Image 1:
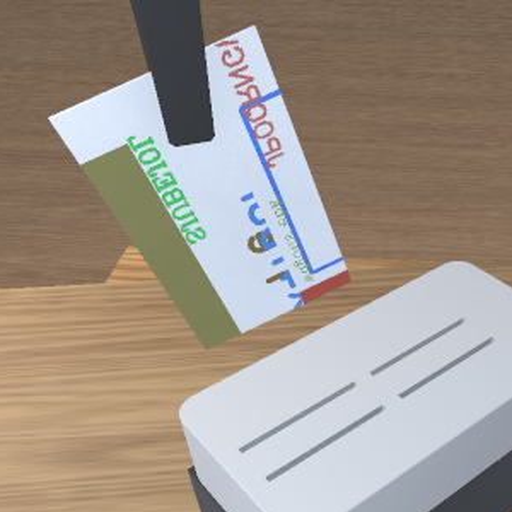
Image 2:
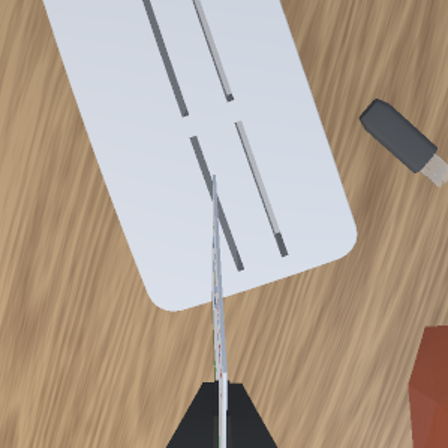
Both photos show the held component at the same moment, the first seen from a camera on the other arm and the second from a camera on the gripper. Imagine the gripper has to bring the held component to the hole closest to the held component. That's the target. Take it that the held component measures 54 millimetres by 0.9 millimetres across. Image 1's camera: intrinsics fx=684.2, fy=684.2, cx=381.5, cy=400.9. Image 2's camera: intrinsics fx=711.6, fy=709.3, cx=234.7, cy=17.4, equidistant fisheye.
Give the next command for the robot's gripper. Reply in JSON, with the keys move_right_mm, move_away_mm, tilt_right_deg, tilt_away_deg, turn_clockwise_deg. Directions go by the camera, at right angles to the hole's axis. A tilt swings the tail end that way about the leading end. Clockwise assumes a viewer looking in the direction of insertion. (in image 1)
{"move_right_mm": 3.1, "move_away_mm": -0.1, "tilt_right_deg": 15, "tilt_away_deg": 5, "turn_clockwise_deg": -19}
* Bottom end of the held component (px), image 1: (279, 315)
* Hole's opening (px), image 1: (300, 415)
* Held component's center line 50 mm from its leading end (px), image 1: (216, 194)
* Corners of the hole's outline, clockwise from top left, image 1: (237, 449), (354, 381), (358, 384), (241, 453)
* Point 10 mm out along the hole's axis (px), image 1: (298, 397)
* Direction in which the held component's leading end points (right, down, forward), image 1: [0.24, 0.58, 0.78]
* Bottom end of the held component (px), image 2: (213, 250)
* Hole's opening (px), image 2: (217, 205)
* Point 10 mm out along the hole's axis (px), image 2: (217, 211)
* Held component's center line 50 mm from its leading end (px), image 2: (218, 355)
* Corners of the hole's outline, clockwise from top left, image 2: (189, 137), (196, 135), (244, 269), (238, 271)
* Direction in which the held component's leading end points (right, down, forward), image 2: [-0.05, -0.24, 0.97]
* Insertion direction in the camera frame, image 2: [-0.02, 0.03, 1.00]
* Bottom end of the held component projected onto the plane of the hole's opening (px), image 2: (215, 213)
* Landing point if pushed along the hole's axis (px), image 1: (292, 416)
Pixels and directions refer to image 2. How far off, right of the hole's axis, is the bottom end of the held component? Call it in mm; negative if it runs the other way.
-1
